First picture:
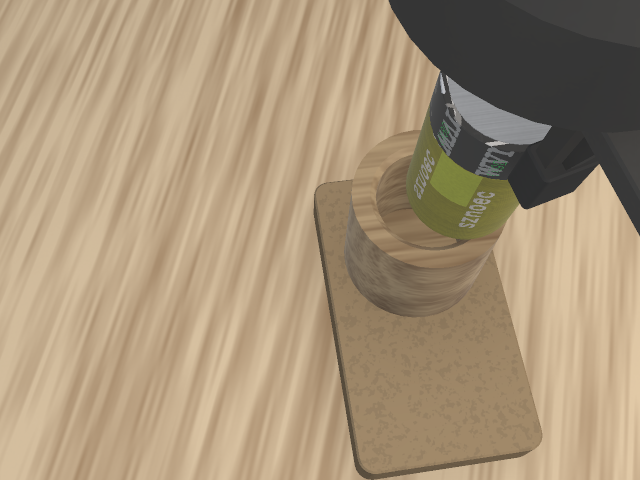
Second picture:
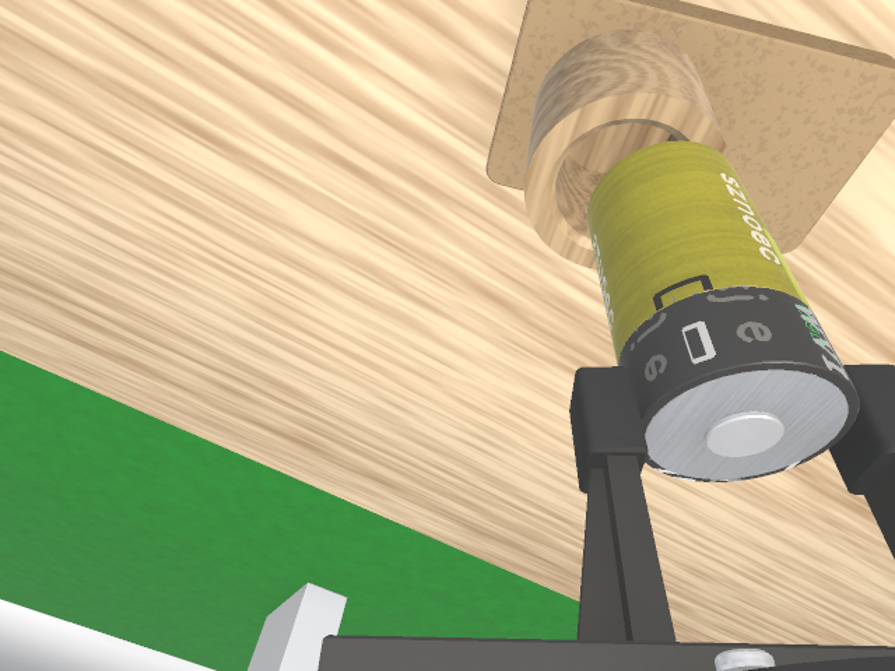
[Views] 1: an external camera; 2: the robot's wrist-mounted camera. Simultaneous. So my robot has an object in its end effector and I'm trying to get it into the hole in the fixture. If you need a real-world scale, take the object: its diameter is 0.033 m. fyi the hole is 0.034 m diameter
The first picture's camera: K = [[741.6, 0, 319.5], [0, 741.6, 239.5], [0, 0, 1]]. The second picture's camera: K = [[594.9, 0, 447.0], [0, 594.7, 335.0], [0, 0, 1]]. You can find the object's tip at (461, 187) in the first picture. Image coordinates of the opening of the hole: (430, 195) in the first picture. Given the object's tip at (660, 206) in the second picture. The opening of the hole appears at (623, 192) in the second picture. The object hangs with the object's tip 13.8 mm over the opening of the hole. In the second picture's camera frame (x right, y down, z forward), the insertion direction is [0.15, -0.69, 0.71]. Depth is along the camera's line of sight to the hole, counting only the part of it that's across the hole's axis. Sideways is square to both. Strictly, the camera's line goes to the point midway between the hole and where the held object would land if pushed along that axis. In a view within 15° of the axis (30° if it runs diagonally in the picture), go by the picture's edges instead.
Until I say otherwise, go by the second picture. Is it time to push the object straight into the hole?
Not yet. Swing the object's rear end 5.5 deg to the left and 5.1 deg toward the viewer, pivoting on its tip. Shift the object 7.7 mm to the left and 2.5 mm away from the viewer. Then push it straight in.
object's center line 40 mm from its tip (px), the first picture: (493, 125)
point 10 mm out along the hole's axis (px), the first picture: (435, 179)
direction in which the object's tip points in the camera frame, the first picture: [-0.01, 0.31, 0.95]
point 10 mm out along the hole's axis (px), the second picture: (625, 213)
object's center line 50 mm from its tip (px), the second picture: (722, 377)
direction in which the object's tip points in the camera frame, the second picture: [0.03, -0.73, 0.68]
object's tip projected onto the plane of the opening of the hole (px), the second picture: (654, 176)
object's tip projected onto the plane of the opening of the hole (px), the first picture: (452, 208)
